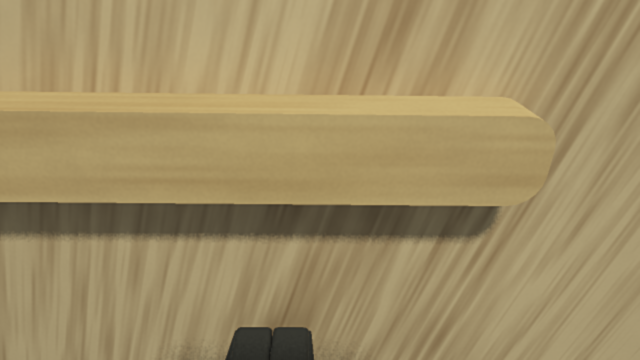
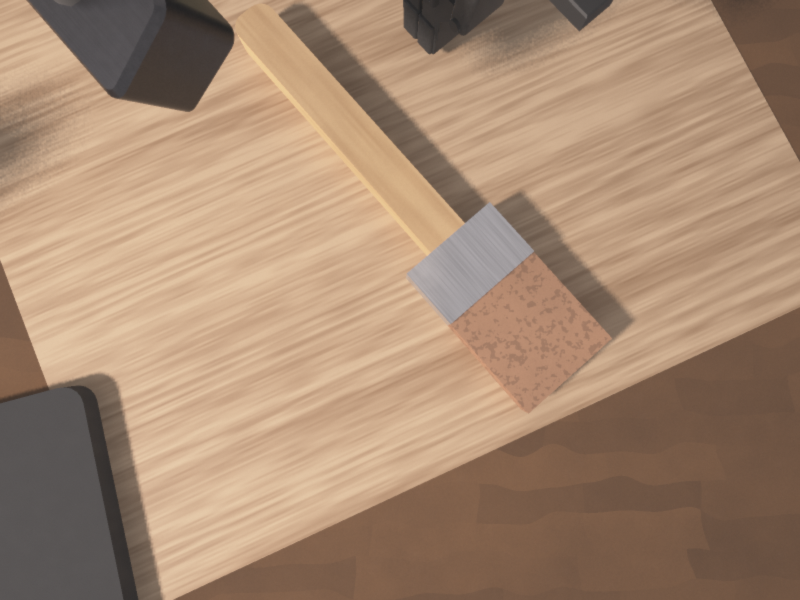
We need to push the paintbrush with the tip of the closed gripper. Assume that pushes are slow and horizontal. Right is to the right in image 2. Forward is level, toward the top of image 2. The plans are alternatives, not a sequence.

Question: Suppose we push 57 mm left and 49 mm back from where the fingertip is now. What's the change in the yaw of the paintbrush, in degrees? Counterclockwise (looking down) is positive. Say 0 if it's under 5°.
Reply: 19

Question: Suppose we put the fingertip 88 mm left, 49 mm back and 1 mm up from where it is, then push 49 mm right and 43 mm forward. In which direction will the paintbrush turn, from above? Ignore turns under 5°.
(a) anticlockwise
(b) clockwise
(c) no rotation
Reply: b

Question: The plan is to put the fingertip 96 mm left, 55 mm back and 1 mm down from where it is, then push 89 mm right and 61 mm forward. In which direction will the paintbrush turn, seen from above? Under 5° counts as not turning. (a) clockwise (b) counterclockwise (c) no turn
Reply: a

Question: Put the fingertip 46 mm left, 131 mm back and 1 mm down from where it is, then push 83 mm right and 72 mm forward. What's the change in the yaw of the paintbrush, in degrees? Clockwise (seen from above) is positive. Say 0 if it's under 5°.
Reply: -35

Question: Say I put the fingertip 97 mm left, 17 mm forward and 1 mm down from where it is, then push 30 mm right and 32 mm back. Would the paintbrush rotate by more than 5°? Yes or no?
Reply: No

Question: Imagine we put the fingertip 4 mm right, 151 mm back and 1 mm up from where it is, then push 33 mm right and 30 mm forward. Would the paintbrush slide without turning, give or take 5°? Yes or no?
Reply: No

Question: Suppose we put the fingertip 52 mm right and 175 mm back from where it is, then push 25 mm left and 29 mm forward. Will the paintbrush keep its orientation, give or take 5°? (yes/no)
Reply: yes

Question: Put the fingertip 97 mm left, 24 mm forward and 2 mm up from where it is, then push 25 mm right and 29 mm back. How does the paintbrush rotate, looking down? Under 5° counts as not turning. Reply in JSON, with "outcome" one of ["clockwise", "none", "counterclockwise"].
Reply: {"outcome": "none"}
